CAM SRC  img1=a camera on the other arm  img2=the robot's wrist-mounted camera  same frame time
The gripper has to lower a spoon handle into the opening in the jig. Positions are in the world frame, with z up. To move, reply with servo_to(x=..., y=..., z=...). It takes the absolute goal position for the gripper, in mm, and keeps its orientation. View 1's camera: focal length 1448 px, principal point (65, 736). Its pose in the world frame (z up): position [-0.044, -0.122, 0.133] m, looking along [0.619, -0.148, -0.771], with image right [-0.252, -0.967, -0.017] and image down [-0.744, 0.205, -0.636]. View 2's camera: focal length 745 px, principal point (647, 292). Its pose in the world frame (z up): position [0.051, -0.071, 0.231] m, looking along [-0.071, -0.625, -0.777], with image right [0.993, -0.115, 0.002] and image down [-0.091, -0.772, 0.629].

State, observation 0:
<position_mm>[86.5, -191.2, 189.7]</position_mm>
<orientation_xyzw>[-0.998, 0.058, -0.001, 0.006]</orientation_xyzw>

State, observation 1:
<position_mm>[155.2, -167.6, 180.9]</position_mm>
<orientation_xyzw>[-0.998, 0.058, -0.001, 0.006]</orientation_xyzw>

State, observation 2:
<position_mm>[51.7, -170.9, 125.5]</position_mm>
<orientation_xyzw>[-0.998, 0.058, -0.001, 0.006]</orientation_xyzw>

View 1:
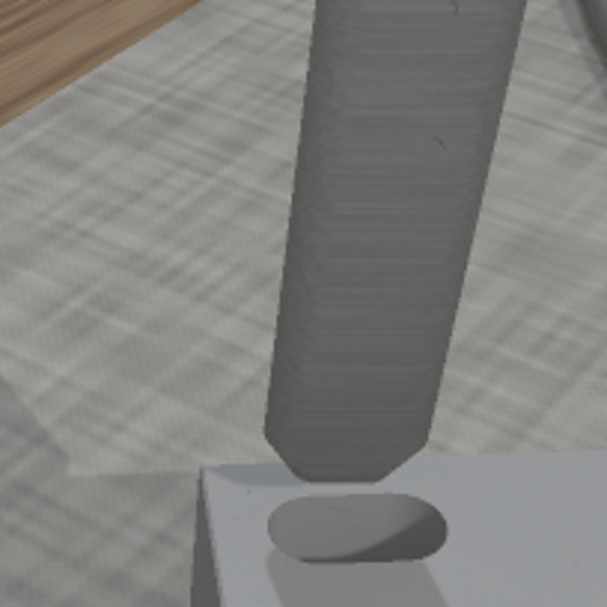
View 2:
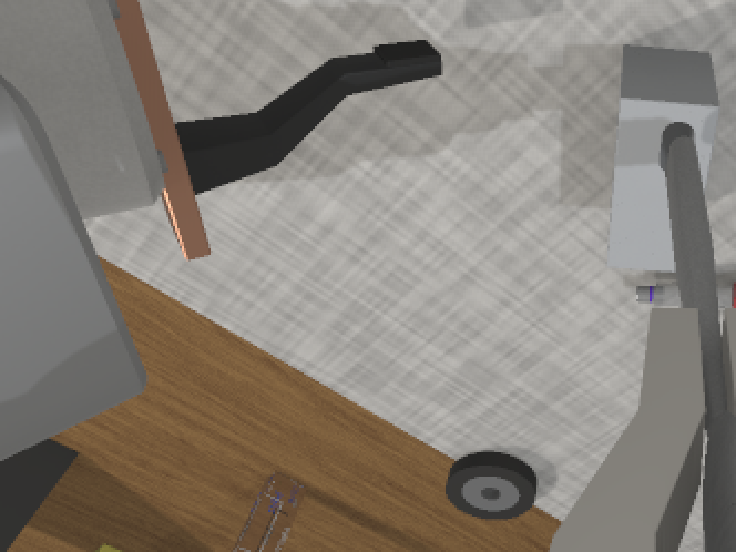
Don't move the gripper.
servo_to(x=51.7, y=-170.9, z=125.5)
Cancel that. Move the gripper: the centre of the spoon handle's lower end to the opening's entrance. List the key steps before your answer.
Now at [51.7, -170.9, 125.5]
Move by [-0.7, -2.6, -7.2]
x: 51.7 - 0.7 = 51.0
y: -170.9 - 2.6 = -173.5
z: 125.5 - 7.2 = 118.3
Answer: servo_to(x=51.0, y=-173.5, z=118.3)
